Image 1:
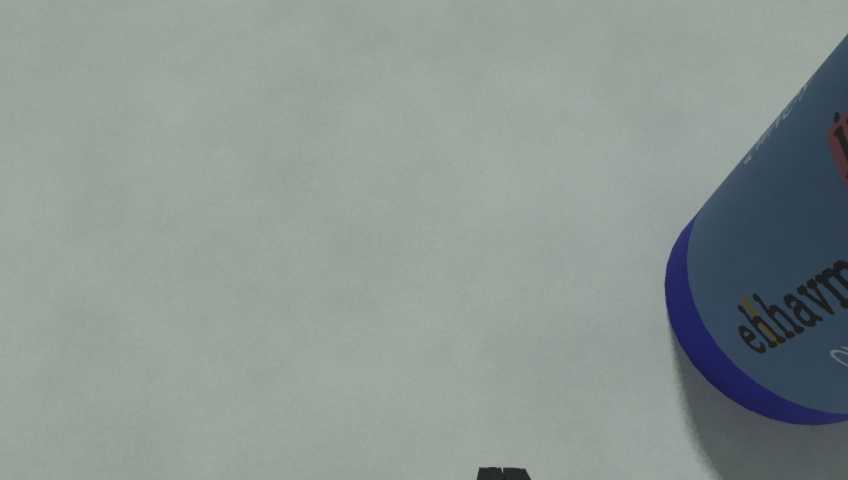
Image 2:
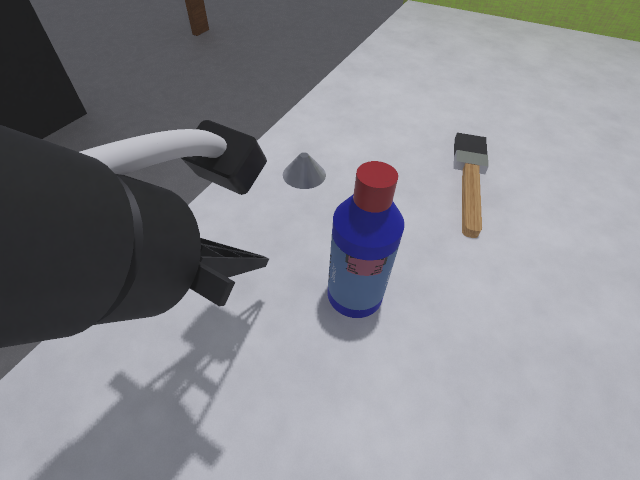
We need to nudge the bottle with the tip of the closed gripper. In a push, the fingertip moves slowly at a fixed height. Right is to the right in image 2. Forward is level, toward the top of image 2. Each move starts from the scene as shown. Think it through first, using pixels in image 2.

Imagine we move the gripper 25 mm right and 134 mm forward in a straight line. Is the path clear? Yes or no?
Path of the gripper's tip: (264, 261) to (300, 164)
Height above the table: 53 mm to 53 mm
Nothing is in the way.
Answer: Yes

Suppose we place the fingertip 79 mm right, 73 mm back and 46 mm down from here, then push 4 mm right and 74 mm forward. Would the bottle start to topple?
Center of mass: (362, 253)
Path: (356, 366) to (355, 290)
The push is 7 mm up, and the edge of the base is 27 mm past the center of mass.
Tipping takes table friction over about 3.9, and most tables have less.
Answer: No

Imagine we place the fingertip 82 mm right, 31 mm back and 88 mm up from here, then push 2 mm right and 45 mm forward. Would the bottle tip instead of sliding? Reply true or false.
Center of mass: (362, 253)
Path: (378, 217) to (375, 171)
The push is 141 mm up, and the edge of the base is 27 mm past the center of mass.
Tipping takes table friction over about 0.2, and most tables have more.
Answer: true

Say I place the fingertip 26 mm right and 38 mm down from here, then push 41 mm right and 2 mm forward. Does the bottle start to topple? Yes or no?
Center of mass: (362, 253)
Path: (295, 285) to (338, 284)
The push is 15 mm up, and the edge of the base is 27 mm past the center of mass.
Tipping takes table friction over about 1.8, and most tables have less.
Answer: No
